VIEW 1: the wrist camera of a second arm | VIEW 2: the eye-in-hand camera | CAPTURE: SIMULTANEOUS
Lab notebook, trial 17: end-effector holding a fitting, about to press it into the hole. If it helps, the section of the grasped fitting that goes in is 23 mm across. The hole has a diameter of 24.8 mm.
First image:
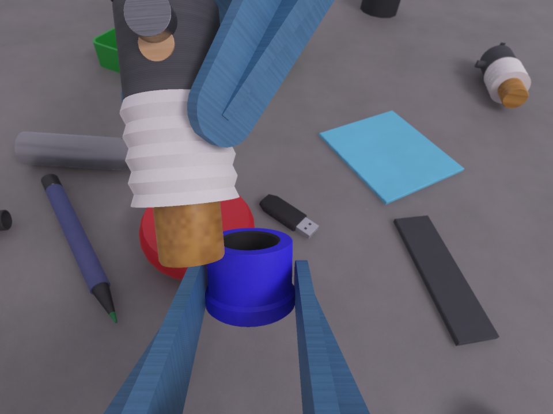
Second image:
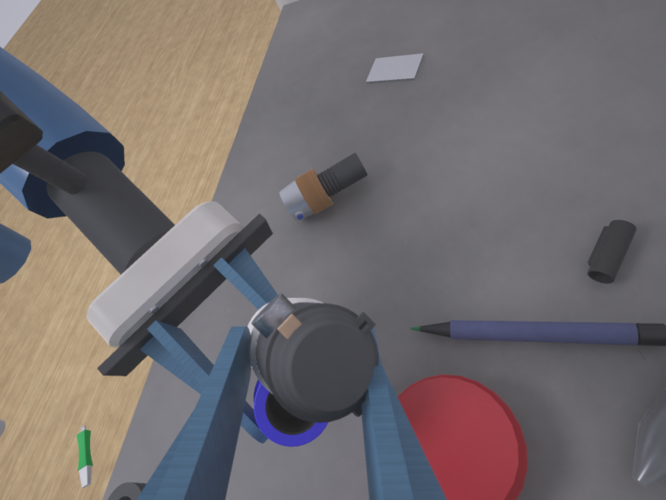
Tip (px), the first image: (192, 259)
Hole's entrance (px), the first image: (249, 239)
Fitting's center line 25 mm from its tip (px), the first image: (185, 189)
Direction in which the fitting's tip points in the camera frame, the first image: [0.07, 0.99, 0.11]
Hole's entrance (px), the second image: (293, 405)
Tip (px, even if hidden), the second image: (280, 336)
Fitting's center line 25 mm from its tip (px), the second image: (289, 341)
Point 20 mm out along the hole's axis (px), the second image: (295, 415)
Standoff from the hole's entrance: 1.8 mm
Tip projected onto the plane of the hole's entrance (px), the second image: (280, 336)
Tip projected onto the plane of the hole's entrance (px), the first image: (193, 263)
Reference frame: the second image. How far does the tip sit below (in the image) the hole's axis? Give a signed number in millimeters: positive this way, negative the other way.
-32.3
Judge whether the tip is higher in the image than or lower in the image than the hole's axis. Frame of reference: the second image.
Higher
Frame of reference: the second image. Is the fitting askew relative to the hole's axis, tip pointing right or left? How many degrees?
Left, 8°
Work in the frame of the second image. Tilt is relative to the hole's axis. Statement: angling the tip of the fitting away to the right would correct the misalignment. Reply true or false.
true
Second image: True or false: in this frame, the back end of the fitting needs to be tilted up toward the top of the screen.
True
